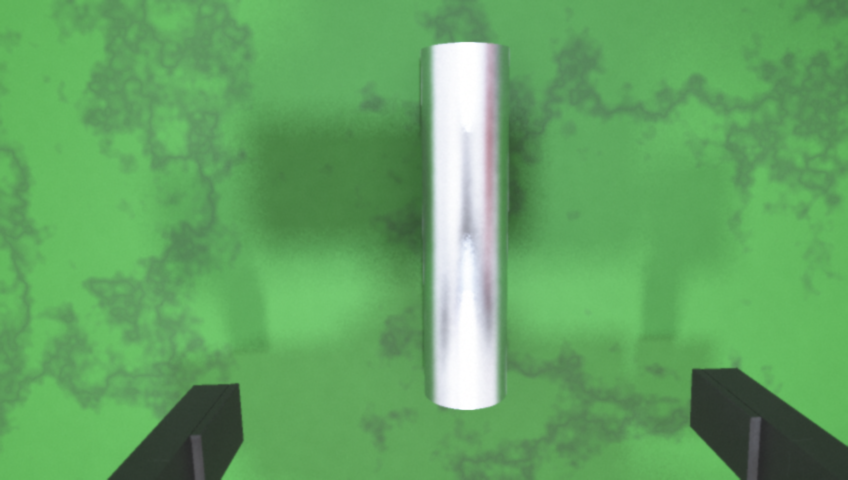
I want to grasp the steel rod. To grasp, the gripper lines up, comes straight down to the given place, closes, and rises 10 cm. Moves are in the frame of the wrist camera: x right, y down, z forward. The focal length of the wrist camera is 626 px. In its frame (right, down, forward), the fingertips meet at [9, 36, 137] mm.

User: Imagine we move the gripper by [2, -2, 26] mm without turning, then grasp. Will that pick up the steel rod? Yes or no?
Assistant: Yes

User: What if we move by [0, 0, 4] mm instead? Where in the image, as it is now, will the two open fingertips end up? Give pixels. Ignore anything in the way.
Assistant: [247, 406] and [682, 393]

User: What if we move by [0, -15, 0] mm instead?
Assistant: [241, 341] and [689, 327]

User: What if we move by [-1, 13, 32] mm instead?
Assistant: [272, 427] and [634, 415]

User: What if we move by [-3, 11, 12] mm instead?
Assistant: [243, 441] and [654, 428]
